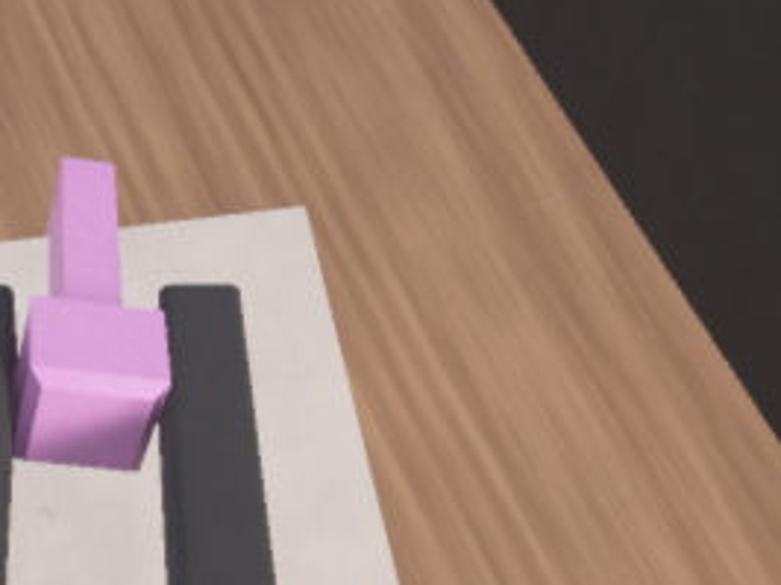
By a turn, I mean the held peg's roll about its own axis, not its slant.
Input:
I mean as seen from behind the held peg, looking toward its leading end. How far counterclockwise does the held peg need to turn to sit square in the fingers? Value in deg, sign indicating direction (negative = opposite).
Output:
+10.9
